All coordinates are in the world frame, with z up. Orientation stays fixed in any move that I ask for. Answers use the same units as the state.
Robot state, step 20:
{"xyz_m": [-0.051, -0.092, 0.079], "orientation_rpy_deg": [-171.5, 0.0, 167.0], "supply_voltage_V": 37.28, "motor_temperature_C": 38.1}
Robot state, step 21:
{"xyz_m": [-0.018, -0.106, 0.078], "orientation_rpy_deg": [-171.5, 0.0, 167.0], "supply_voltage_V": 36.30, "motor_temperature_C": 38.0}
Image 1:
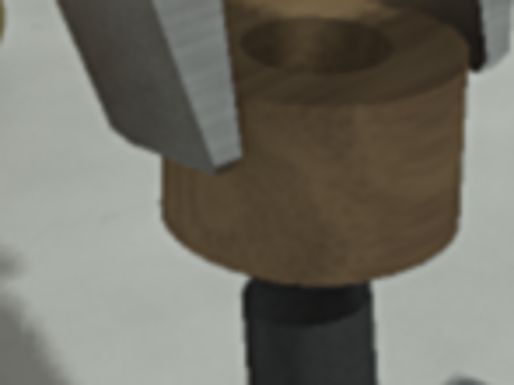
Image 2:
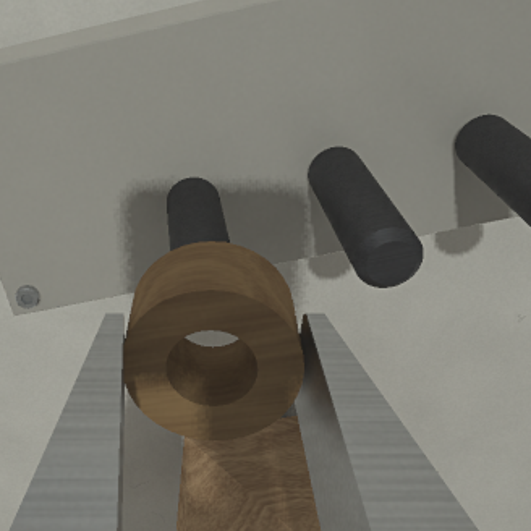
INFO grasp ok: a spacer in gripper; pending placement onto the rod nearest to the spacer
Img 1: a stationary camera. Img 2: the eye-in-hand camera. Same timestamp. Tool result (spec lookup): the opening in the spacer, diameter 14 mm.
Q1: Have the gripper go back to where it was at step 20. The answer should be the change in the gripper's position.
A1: [-0.033, 0.014, 0.001]
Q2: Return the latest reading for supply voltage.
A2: 36.30 V
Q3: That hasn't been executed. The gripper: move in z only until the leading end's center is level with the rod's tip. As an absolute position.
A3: [-0.018, -0.106, 0.071]
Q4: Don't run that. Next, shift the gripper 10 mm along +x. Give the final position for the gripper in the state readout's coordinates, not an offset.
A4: [-0.008, -0.106, 0.078]
